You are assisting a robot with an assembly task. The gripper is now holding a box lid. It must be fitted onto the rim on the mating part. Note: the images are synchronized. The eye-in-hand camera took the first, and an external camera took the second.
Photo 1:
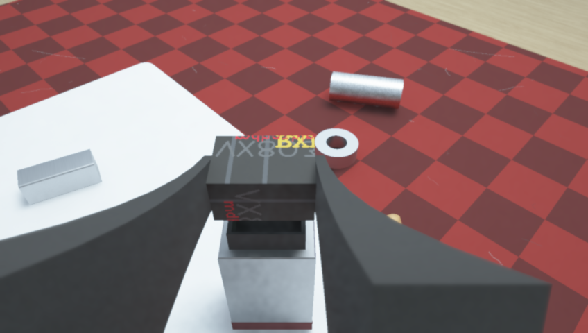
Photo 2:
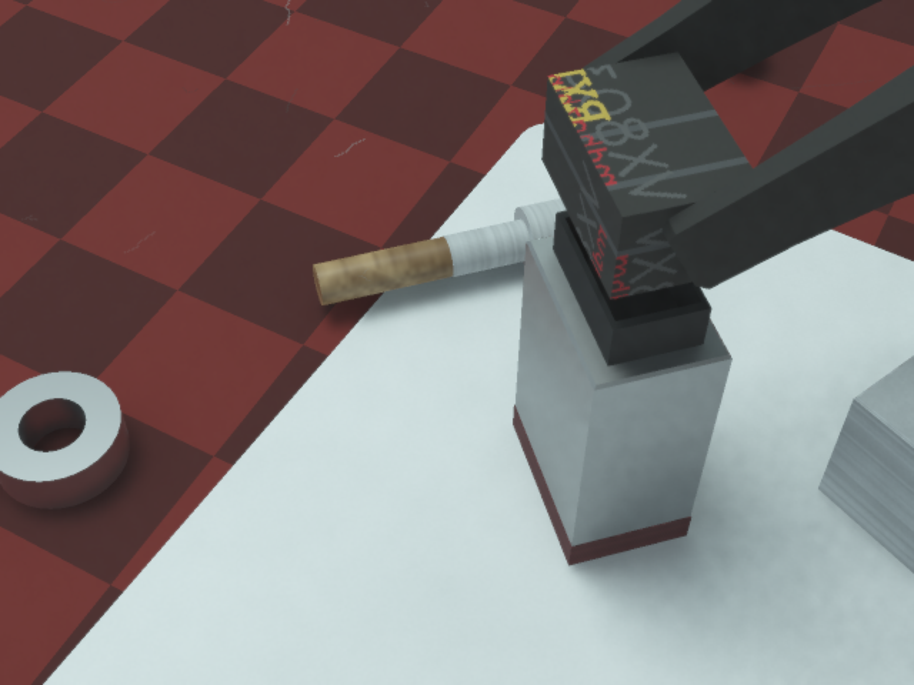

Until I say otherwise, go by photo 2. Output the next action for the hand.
It's lined up and straight, so slide it straight on.
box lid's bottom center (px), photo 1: [265, 196]
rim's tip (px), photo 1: [267, 215]
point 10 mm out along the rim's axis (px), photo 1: [265, 197]
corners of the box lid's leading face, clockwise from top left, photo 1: [222, 173], [312, 173], [314, 221], [213, 221]
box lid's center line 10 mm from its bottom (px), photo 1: [264, 176]
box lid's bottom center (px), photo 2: [638, 214]
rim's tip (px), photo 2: [631, 258]
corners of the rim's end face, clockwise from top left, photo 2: [556, 212], [648, 193], [712, 308], [613, 330]
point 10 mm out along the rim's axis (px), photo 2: [638, 217]
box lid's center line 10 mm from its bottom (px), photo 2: [645, 169]
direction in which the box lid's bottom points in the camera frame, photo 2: [0.00, 0.64, 0.77]
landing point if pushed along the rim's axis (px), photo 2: [631, 258]
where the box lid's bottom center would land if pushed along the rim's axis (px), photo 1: [267, 215]

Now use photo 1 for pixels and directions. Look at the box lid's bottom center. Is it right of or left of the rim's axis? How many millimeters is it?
0 mm
